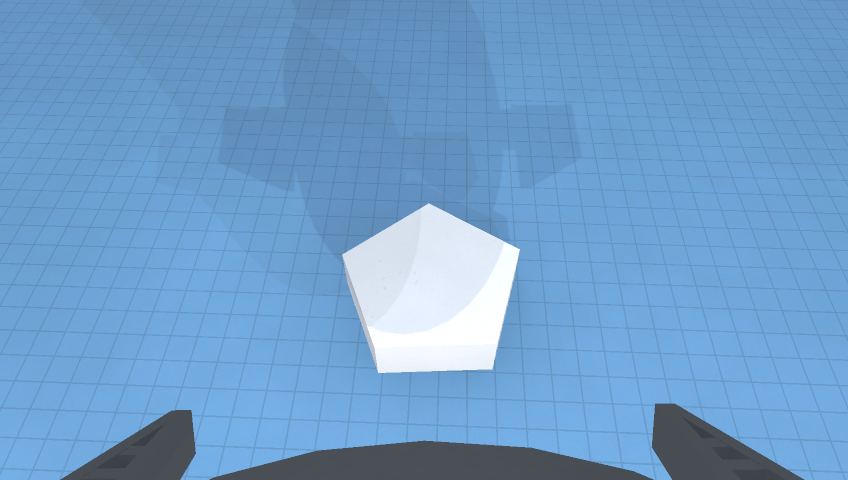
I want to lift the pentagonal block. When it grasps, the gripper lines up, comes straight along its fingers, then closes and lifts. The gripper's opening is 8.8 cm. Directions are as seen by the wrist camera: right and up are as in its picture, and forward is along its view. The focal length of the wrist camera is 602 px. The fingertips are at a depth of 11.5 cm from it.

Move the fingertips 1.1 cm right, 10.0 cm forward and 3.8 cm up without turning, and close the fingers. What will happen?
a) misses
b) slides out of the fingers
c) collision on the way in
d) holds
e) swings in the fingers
a
